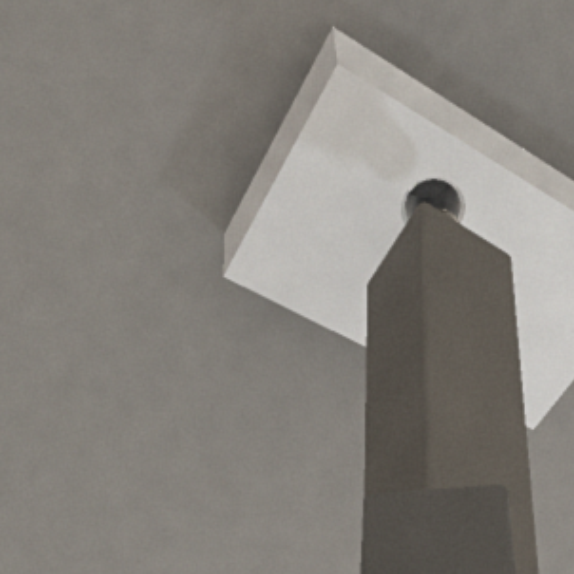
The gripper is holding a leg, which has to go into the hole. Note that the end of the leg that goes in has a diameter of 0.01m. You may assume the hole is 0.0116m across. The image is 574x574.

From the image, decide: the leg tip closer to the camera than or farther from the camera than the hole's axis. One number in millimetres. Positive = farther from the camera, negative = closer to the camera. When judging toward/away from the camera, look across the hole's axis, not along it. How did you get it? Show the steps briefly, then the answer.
Leading end at [437, 231], hole at [433, 208]
Gap along the axis ≈ 12.4 mm
Pushed straight in, it lands at [430, 201]
Its miss has a component of 7.6 px closer to the camera
Scale that way ≈ 4.68 px/mm
Offset = 7.6 / 4.68 = 1.6 mm
Final answer: -1.6

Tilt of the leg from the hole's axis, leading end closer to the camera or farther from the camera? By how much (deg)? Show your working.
If it were straight, the leg would be seen about 28° from end-on
It's seen about 26° from end-on
Its back end leans 28 - 26 = 2° closer to the camera, so its leading end points farther from the camera
Final answer: 2 degrees farther

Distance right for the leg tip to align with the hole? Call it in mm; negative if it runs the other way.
0.2

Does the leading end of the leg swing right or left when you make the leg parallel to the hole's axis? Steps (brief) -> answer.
Leading end at [437, 231]
50 mm back along its center line: [442, 372]
If it were straight, that would be at [469, 376]
The difference has a component of 25.3 px left
At about 5.94 px/mm, that's 25.3 / 5.94 = 4.3 mm
Its back end leans asin(4.3 / 50) = 5° that way, so its leading end points right
Final answer: left
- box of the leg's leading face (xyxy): [413, 207, 461, 253]
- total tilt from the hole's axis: 5 degrees
